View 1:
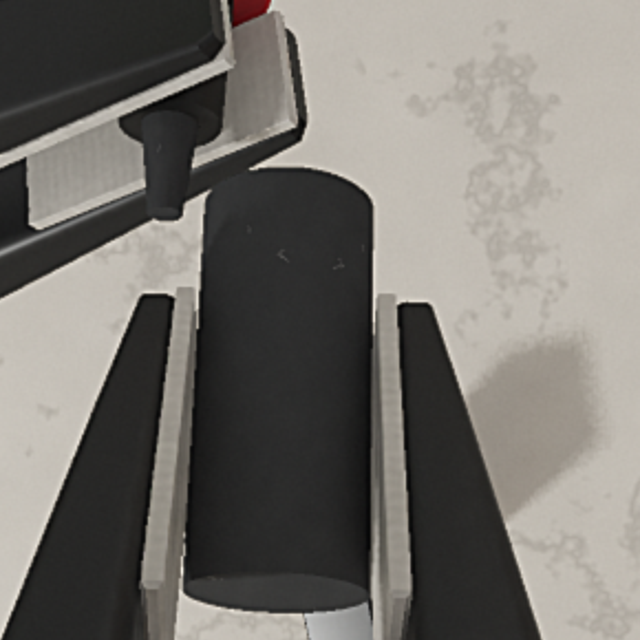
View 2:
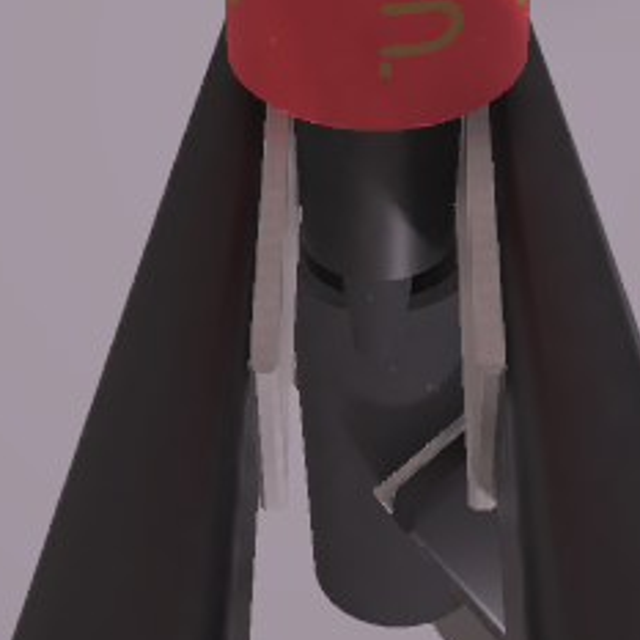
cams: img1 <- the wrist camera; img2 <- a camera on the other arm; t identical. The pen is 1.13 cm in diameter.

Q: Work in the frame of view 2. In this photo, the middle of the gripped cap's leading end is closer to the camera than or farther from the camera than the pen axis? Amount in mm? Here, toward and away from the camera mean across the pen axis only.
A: 13.7 mm farther

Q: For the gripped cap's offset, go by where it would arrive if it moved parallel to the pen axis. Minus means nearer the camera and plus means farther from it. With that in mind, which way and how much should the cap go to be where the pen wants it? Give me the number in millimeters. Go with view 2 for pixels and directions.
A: -13.7 mm

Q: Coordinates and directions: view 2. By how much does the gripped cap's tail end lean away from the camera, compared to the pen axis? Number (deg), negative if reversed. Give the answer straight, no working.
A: 1

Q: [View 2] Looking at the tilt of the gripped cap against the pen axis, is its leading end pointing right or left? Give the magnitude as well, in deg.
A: 2° left

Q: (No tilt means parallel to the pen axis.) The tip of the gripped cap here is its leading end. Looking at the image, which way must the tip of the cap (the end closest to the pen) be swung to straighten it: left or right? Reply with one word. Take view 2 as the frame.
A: right
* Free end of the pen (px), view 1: (164, 214)
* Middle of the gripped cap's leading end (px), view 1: (289, 206)
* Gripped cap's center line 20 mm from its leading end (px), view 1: (281, 417)
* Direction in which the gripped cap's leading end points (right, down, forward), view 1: [0.04, -0.93, 0.35]
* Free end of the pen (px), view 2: (377, 341)
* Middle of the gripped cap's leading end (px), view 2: (384, 245)
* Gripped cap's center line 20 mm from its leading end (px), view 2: (393, 433)
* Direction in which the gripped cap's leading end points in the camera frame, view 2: [-0.04, -0.83, -0.55]
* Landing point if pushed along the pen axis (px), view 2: (384, 223)
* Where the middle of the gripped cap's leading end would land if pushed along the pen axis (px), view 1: (289, 185)

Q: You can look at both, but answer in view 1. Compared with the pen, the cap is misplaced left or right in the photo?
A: Right
